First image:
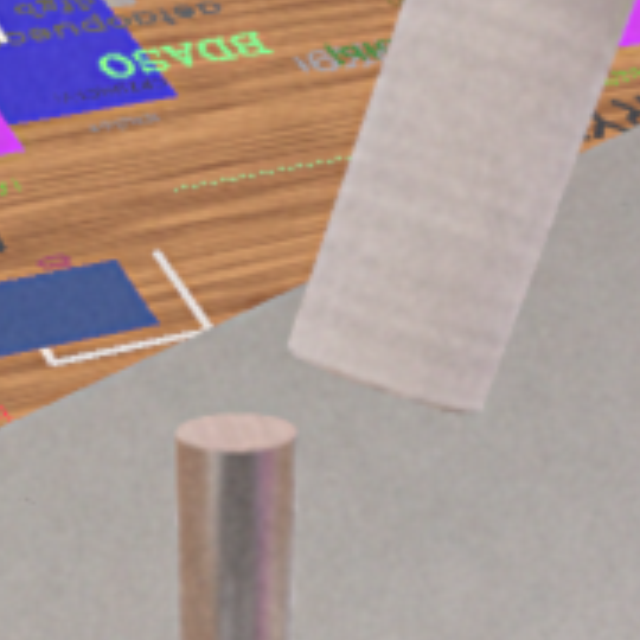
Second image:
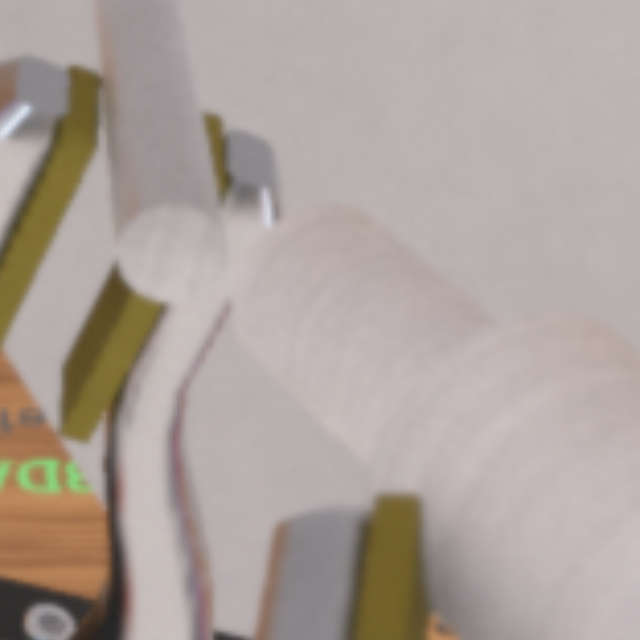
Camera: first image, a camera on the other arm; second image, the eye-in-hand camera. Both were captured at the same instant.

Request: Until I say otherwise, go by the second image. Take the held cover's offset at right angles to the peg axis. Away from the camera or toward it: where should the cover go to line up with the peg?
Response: Toward it
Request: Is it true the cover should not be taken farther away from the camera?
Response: Yes
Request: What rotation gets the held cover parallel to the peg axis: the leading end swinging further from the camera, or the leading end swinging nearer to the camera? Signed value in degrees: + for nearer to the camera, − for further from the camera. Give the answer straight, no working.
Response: -3.5
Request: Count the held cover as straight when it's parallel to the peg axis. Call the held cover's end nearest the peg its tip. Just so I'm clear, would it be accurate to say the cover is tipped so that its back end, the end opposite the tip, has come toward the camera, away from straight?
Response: No
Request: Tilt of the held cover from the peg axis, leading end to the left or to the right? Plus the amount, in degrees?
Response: 20.3 deg left
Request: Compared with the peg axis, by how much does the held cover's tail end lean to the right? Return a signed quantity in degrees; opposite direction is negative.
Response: 20.3
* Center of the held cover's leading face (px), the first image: [382, 382]
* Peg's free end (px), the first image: [236, 431]
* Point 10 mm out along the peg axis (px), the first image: [237, 229]
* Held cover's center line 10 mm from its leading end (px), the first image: [452, 185]
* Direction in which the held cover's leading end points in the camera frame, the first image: [-0.30, 0.90, 0.32]
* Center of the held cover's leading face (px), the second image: [312, 285]
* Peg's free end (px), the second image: [173, 254]
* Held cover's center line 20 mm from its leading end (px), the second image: [494, 448]
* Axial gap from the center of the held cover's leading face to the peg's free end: 1.9 mm
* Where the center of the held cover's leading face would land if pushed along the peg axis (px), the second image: [308, 270]
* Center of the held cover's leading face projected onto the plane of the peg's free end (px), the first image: [380, 417]
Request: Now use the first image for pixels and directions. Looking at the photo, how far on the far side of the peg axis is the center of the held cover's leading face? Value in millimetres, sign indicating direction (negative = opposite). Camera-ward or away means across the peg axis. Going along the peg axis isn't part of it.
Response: 2.4
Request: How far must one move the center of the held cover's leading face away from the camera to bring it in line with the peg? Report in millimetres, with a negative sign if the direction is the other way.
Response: -2.4
